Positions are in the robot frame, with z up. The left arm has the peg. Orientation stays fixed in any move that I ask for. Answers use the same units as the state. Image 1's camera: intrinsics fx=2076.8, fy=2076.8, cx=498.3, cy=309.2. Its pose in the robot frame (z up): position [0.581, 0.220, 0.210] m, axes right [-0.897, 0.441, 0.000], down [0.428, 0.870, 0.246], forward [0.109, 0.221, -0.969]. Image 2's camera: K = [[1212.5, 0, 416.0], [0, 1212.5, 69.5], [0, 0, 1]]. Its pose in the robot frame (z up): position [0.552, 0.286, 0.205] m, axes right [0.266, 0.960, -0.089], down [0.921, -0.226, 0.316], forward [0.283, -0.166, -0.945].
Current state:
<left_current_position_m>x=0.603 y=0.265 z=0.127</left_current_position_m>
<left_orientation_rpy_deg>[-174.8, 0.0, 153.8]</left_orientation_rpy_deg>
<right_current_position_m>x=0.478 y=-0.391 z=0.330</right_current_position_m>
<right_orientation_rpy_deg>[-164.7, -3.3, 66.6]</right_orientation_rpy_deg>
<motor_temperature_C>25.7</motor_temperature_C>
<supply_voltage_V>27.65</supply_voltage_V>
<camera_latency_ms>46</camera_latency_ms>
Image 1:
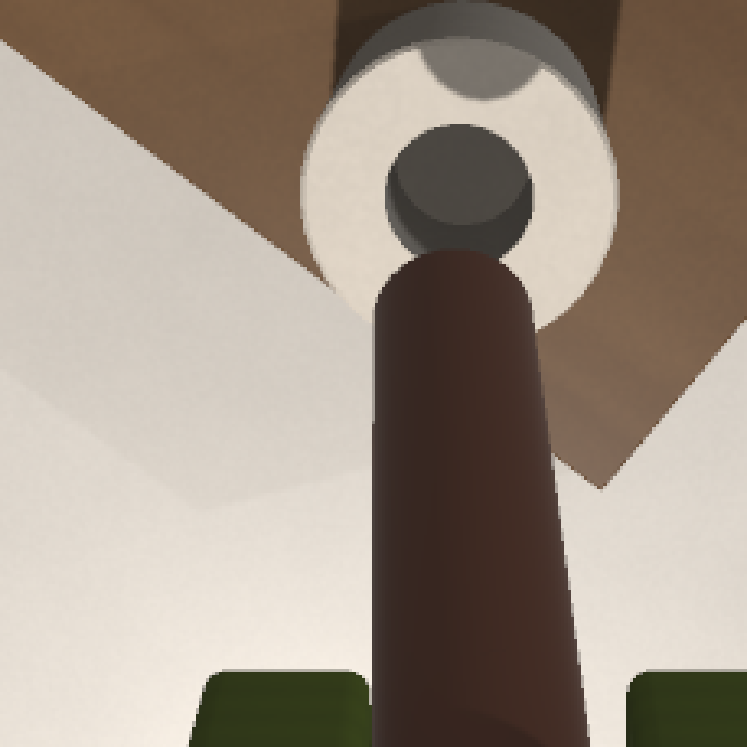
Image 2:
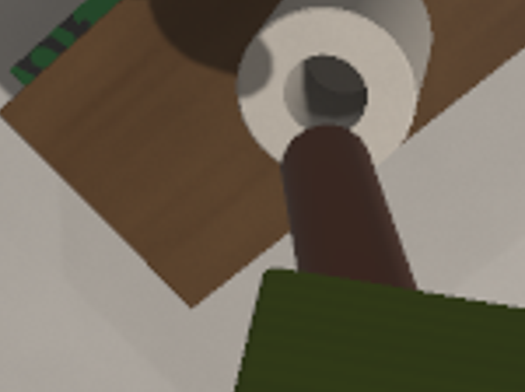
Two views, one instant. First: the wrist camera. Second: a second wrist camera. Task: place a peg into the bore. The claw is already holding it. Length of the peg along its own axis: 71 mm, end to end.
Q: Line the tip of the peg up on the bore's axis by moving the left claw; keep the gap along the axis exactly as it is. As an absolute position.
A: x=0.601 y=0.262 z=0.127
